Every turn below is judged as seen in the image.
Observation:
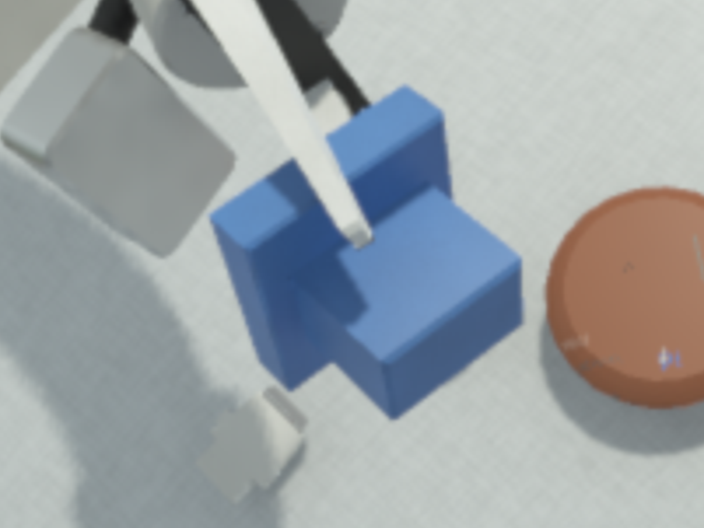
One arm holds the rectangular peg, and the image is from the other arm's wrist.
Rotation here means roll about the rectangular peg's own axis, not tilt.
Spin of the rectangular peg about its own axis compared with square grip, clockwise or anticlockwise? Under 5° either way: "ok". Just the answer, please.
Clockwise
